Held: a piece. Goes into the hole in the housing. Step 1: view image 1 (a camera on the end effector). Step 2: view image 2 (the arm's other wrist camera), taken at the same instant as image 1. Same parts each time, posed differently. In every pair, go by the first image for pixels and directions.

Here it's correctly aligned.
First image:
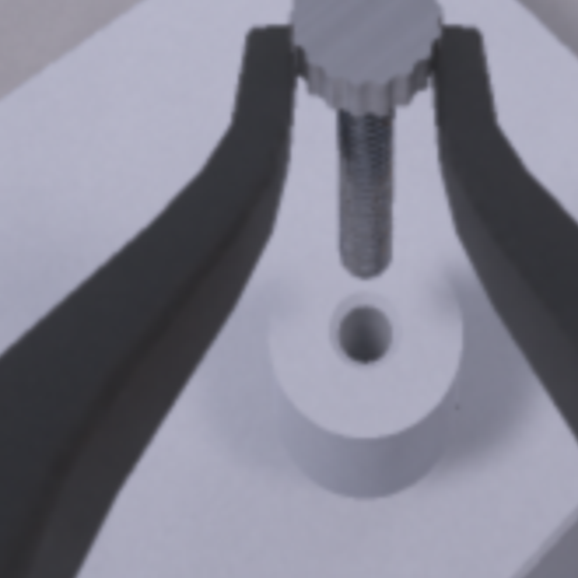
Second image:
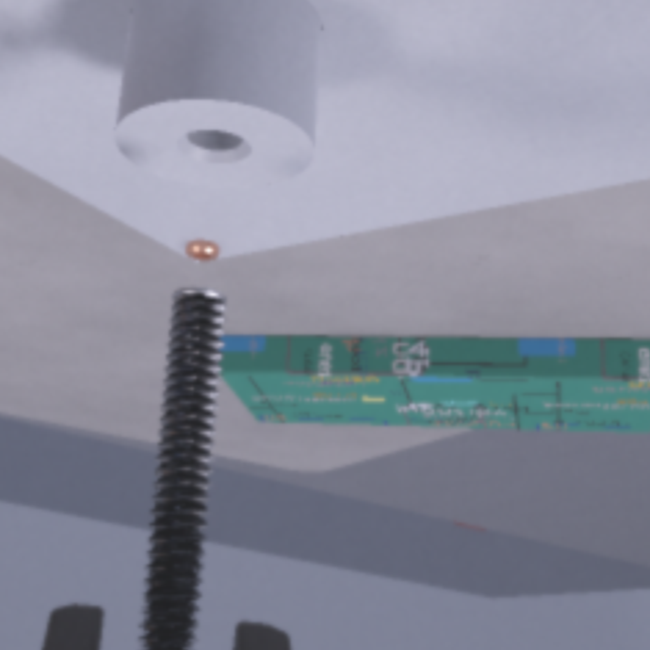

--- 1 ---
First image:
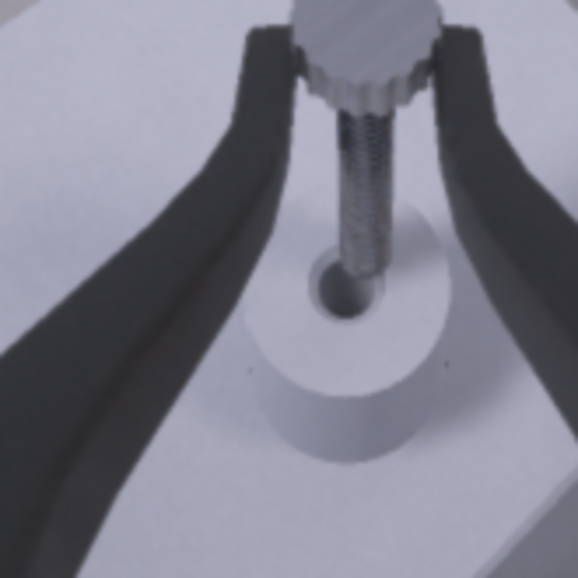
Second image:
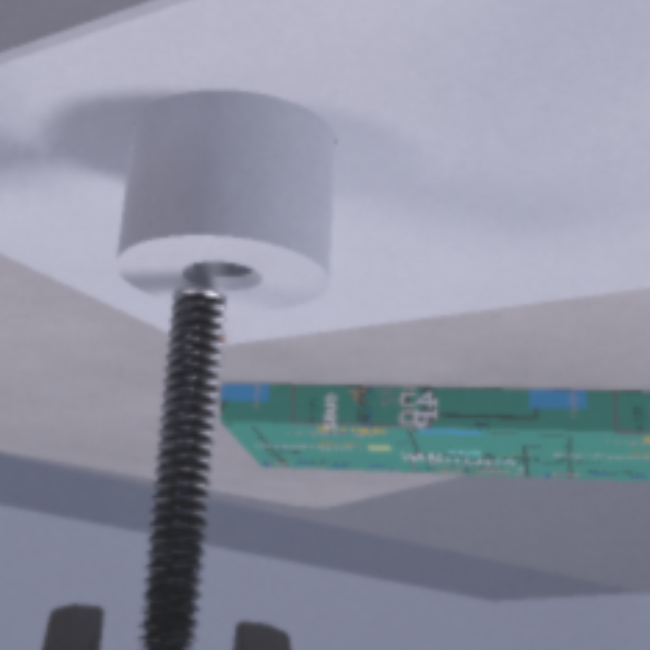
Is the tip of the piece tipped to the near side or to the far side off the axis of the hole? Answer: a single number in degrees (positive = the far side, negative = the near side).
0
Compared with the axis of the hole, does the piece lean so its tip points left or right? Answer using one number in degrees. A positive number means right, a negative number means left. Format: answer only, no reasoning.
0

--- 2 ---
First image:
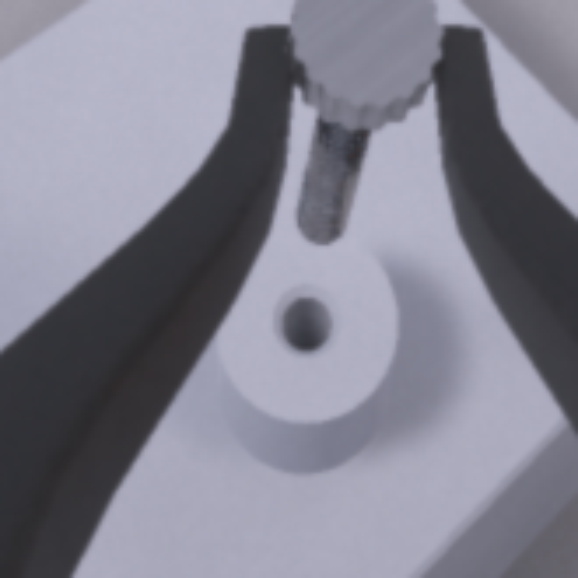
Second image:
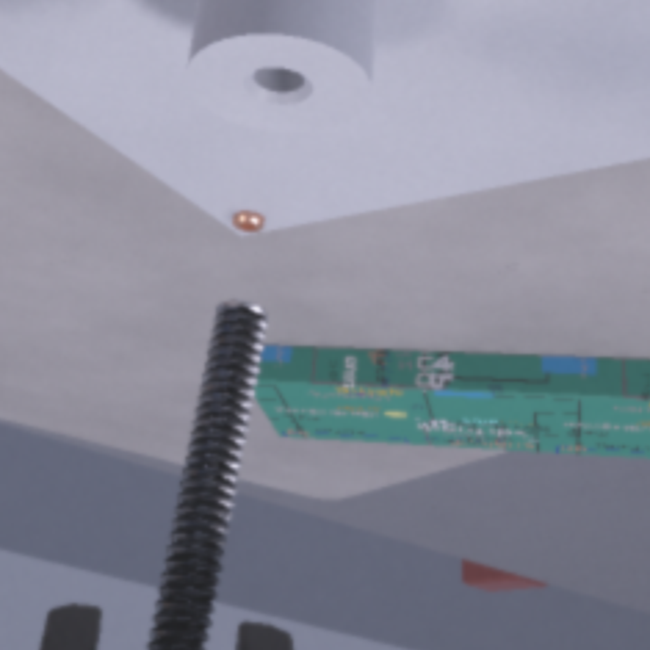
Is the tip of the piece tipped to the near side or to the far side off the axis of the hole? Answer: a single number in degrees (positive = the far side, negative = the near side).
4
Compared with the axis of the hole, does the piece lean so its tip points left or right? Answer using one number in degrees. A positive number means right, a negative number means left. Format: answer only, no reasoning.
-4

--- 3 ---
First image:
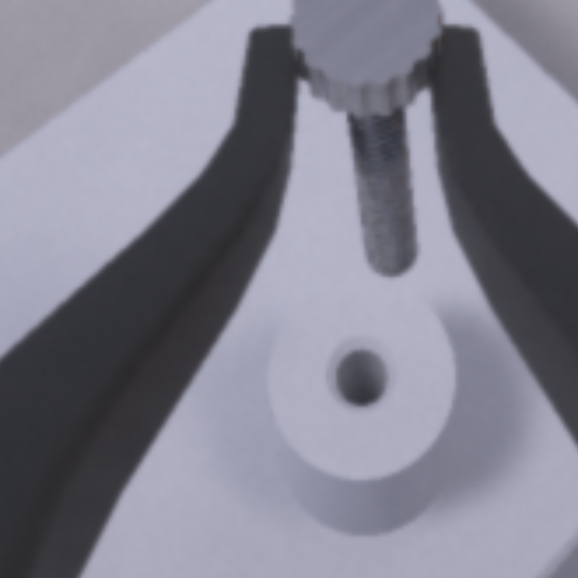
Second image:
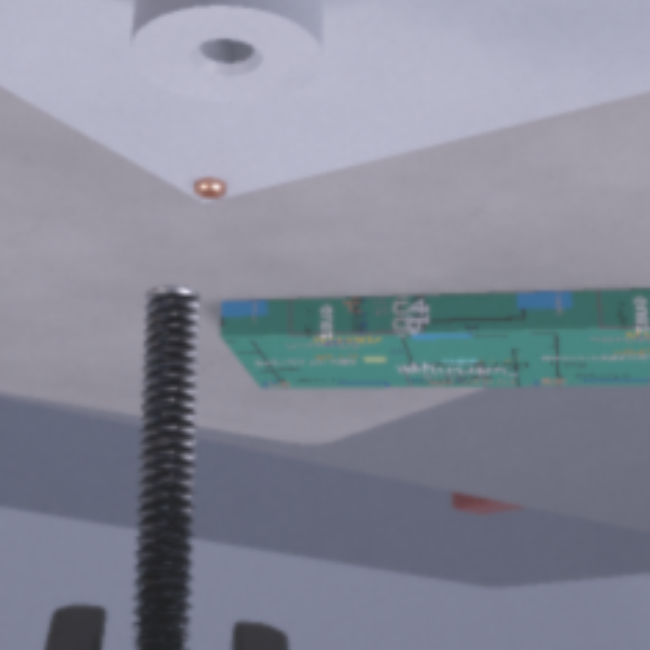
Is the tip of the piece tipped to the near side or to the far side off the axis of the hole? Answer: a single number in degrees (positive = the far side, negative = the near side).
0
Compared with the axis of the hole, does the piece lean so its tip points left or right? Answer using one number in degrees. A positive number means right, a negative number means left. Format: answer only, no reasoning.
2
